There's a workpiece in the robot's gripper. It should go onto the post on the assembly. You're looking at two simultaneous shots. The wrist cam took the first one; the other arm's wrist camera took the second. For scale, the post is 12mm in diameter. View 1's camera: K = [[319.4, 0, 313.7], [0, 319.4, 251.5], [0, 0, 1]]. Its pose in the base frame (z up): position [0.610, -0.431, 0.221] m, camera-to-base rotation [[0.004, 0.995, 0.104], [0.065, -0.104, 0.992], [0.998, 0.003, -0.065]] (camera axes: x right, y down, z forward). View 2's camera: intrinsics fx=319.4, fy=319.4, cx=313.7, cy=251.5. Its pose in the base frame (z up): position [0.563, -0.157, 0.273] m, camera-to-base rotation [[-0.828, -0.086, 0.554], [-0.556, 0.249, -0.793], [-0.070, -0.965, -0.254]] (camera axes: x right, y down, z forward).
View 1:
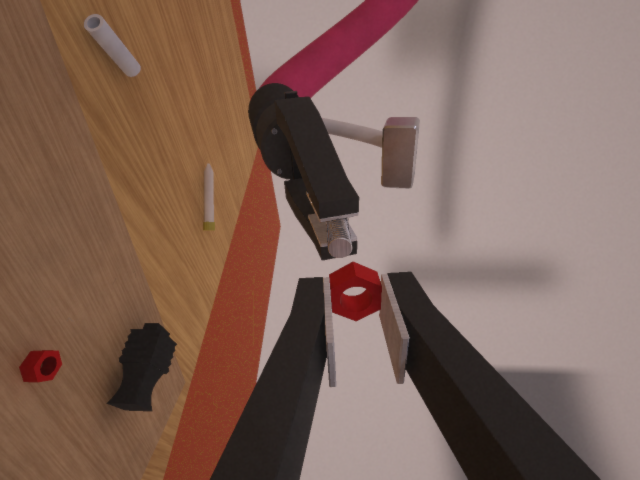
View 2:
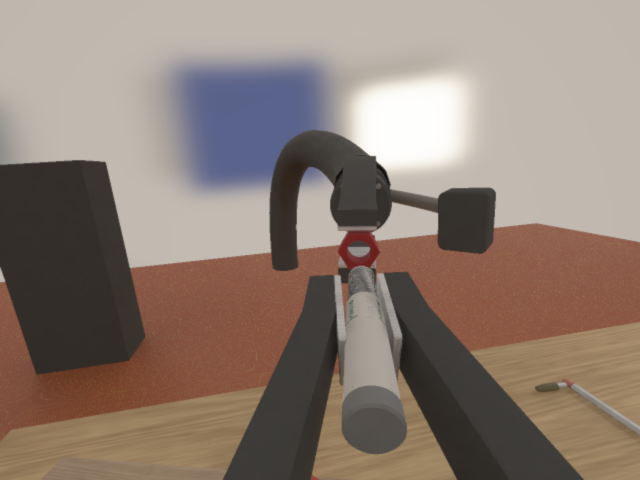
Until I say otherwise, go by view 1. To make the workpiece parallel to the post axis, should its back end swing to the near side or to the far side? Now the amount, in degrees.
far side, 2 deg
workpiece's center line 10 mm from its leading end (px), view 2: (359, 246)
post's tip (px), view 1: (340, 248)
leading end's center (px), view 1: (353, 283)
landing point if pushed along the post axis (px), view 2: (360, 270)
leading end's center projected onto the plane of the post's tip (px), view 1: (347, 249)
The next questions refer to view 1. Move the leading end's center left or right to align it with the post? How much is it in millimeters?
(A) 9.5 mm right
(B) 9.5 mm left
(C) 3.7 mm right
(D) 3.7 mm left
D
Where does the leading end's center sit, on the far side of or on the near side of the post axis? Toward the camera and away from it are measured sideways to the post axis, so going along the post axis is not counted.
far side
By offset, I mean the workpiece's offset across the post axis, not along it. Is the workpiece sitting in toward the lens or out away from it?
out
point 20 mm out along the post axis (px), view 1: (342, 274)
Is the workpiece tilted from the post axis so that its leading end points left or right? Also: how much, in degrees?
left, 1 deg
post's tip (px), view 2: (361, 277)
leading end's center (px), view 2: (358, 252)
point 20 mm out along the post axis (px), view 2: (360, 262)
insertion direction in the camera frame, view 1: [0.01, -0.55, 0.83]
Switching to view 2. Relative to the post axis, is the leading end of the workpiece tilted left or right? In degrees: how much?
left, 3 deg
